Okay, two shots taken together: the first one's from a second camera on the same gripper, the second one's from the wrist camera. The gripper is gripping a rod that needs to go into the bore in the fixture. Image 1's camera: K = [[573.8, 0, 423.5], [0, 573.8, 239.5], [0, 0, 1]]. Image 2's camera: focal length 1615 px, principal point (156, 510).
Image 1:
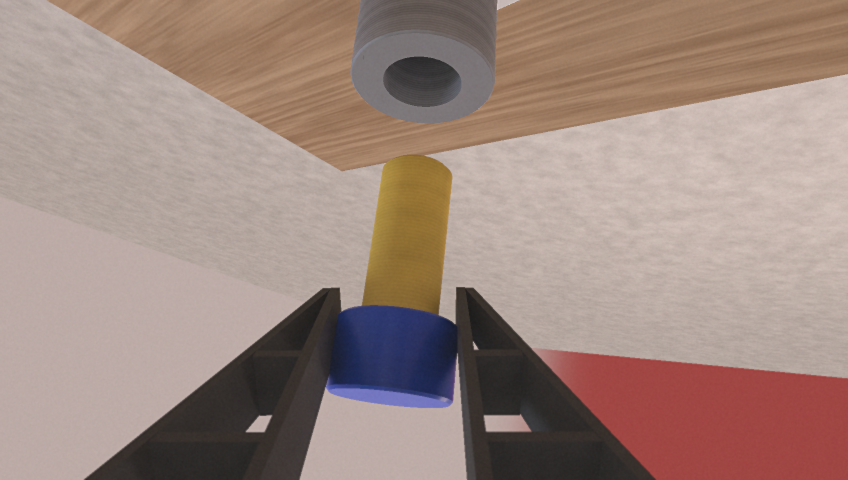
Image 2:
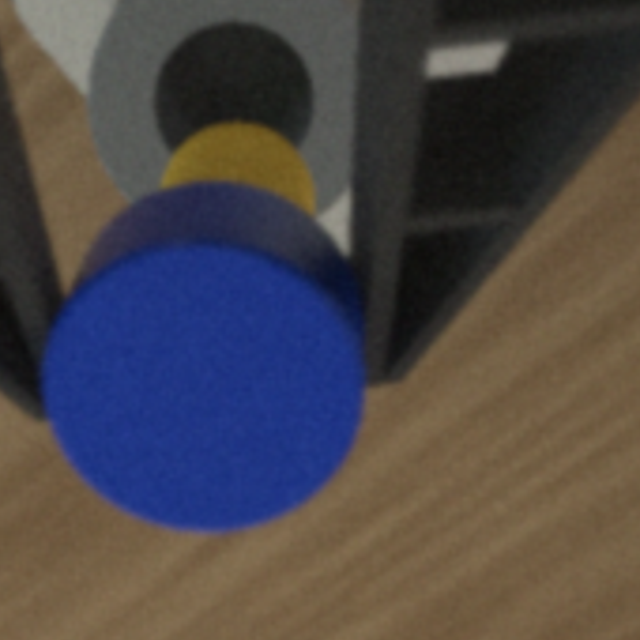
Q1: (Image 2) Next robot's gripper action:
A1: Swing the rod's tail end 2 deg right, pivoting on its tip. Shift the rod 0.8 mm left and 3.9 mm up in the image. Then push it straight in.
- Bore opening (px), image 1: (422, 83)
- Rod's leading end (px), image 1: (417, 170)
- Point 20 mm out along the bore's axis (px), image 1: (414, 174)
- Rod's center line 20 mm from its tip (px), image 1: (405, 270)
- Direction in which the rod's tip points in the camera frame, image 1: [0.11, -0.92, 0.37]
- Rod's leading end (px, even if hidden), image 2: (237, 196)
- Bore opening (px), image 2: (233, 104)
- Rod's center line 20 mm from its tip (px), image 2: (223, 276)
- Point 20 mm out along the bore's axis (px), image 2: (228, 162)
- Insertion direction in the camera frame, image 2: [0.06, -0.46, 0.88]
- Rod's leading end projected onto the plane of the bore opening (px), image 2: (240, 145)
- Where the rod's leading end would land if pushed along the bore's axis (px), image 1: (424, 95)
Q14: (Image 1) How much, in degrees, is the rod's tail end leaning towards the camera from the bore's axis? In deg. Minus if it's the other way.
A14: 0
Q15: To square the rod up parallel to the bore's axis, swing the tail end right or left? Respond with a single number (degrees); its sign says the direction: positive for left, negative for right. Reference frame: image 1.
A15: -2
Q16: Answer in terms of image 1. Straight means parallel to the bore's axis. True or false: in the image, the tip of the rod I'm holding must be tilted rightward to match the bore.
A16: False
